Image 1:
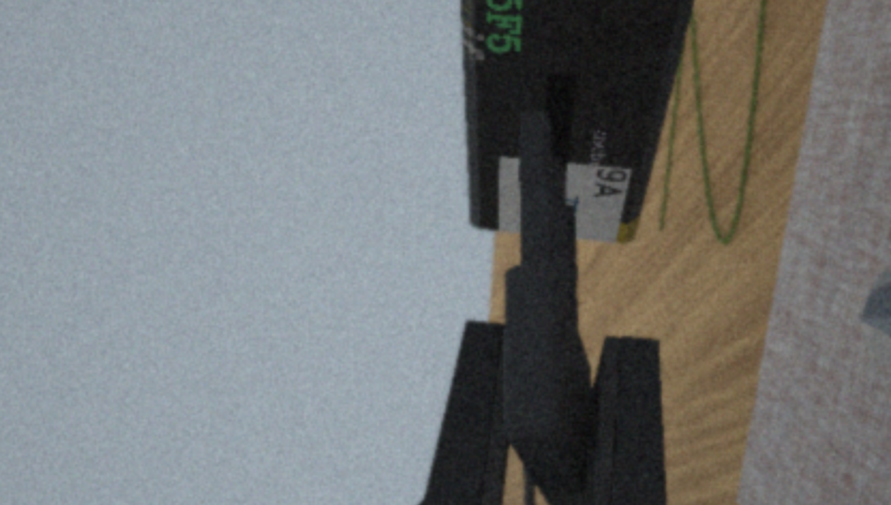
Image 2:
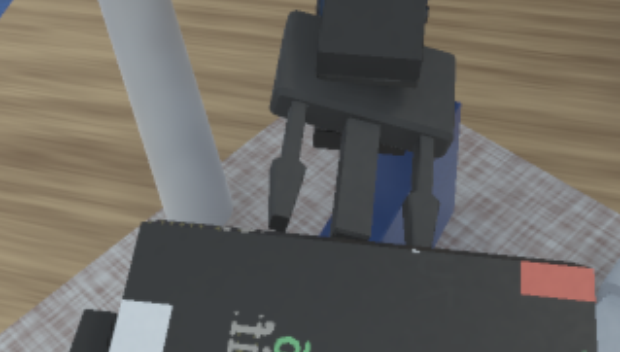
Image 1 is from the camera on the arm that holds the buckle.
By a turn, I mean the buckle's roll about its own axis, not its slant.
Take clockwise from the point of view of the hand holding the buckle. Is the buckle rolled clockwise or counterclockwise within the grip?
counterclockwise
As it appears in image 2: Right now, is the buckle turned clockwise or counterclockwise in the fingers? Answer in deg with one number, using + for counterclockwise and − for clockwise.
-13
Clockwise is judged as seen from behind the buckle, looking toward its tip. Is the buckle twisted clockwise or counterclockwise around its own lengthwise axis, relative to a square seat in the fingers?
counterclockwise
